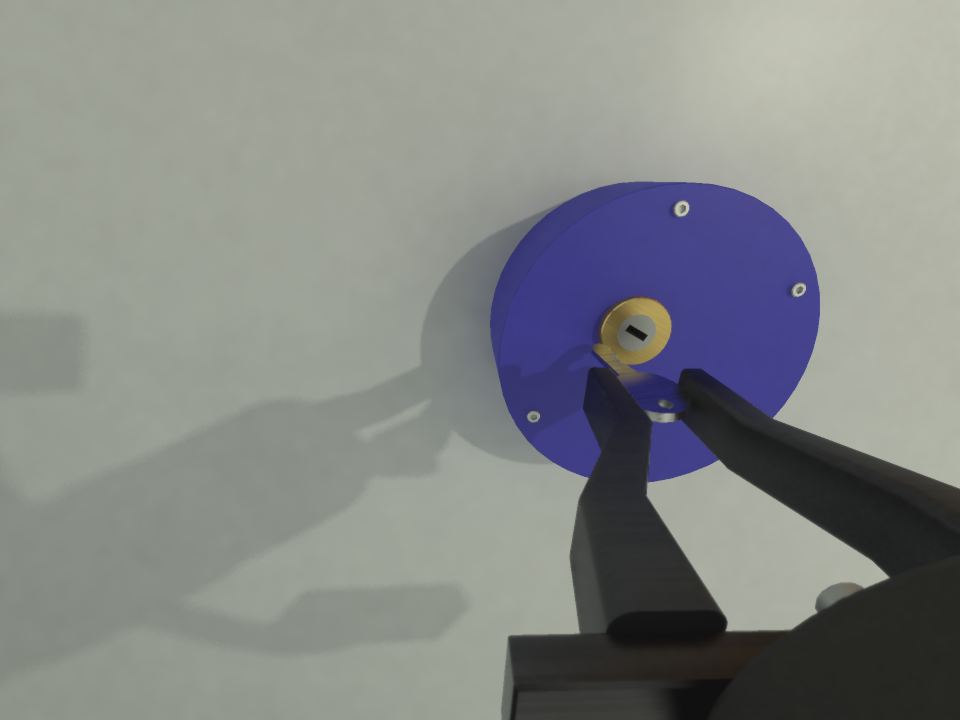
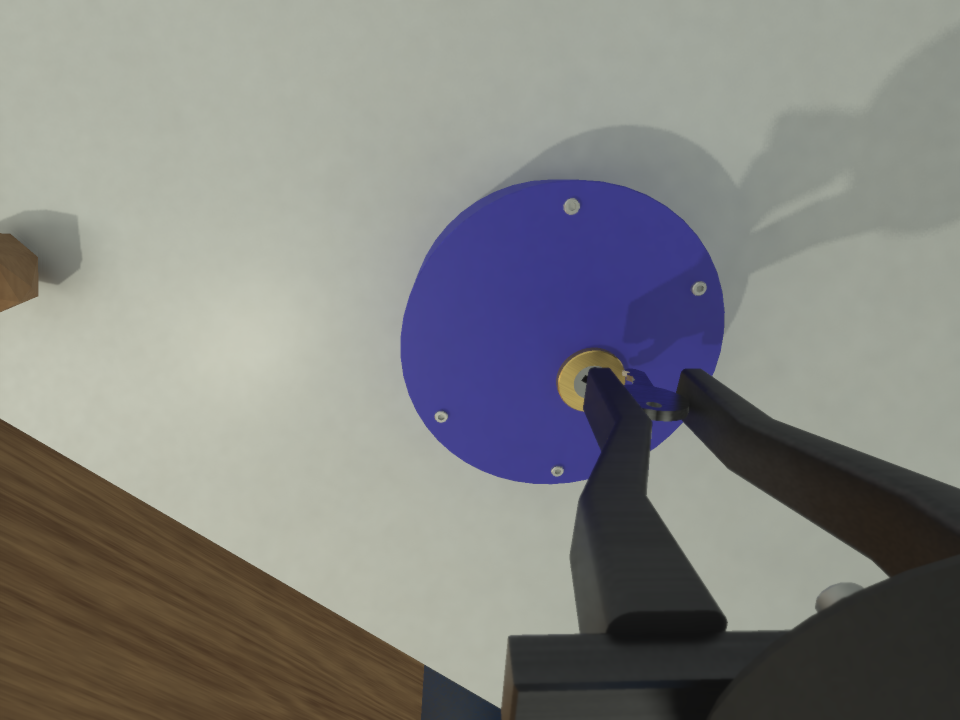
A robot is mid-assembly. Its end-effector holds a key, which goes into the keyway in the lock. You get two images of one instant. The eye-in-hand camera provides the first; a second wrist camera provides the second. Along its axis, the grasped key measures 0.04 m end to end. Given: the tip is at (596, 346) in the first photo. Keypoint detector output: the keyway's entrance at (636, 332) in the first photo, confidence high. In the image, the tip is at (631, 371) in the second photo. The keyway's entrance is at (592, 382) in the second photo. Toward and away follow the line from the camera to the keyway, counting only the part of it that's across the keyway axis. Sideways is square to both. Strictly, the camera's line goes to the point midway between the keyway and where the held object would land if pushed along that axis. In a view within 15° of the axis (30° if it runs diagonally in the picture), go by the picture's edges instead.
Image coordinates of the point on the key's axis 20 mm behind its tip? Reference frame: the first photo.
(630, 377)
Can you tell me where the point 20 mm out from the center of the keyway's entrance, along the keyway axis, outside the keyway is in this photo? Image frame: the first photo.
(663, 355)
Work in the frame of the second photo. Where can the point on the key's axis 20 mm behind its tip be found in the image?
(642, 390)
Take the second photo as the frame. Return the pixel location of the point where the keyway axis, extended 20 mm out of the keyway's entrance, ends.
(611, 411)
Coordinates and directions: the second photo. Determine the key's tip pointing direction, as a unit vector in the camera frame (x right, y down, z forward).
[0.19, -0.25, 0.95]
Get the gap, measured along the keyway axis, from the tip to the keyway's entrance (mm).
1
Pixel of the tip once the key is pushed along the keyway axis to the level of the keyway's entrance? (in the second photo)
(631, 370)
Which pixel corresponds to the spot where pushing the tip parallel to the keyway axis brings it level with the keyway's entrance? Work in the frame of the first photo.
(596, 345)
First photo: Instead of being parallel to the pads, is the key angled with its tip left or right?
Left
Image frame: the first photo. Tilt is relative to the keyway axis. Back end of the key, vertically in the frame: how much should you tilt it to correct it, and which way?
7°, up
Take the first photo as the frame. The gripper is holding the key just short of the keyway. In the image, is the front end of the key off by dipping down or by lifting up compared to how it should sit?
up
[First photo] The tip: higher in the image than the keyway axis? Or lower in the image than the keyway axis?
Lower
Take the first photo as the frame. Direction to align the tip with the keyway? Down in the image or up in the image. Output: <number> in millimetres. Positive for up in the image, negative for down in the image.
+4
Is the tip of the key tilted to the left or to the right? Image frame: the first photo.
The tip is tilted to the left.
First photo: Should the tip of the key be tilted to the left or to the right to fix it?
The tip should be tilted to the right.
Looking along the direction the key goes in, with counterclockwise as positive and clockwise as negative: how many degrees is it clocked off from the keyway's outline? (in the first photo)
28°
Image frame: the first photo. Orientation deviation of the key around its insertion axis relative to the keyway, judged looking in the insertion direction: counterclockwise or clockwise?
counterclockwise
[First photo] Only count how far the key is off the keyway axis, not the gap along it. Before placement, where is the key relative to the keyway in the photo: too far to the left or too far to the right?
It's too far to the left.
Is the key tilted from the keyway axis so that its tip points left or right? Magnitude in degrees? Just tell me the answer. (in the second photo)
5° right
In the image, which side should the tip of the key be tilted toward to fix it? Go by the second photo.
Left
